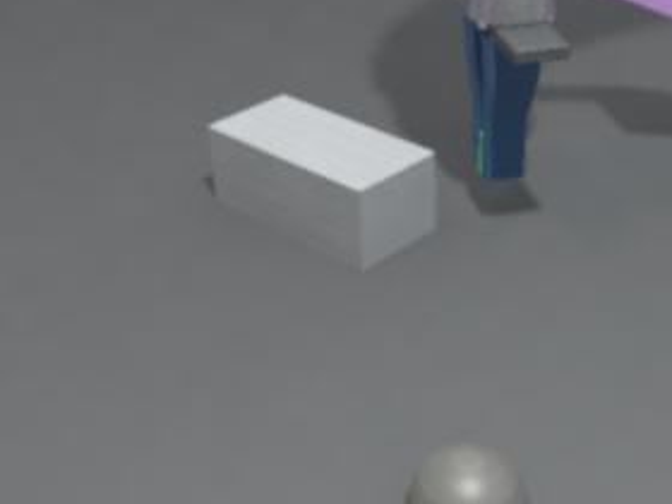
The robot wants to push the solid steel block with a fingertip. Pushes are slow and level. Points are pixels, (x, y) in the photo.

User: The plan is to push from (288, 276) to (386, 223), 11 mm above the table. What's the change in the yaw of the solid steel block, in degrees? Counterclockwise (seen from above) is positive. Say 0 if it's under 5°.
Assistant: 32

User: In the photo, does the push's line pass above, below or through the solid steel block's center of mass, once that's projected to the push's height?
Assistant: Below it

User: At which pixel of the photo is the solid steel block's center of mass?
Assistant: (320, 177)

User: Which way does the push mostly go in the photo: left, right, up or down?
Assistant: right
